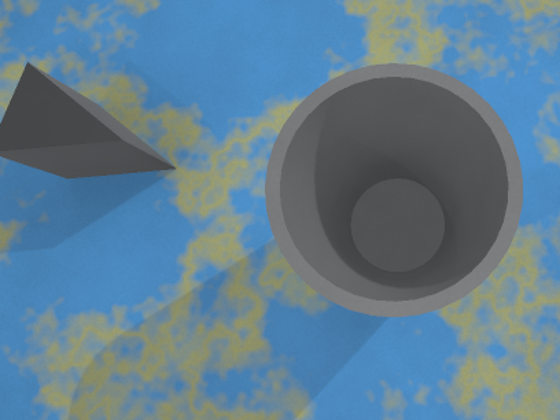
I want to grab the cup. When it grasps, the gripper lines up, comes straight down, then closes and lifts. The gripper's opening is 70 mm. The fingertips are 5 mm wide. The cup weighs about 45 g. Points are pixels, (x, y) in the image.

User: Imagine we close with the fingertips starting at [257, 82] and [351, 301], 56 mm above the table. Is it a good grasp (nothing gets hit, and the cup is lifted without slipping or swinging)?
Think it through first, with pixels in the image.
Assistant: Way in: a finger hits the cup at [348, 301].
Answer: No
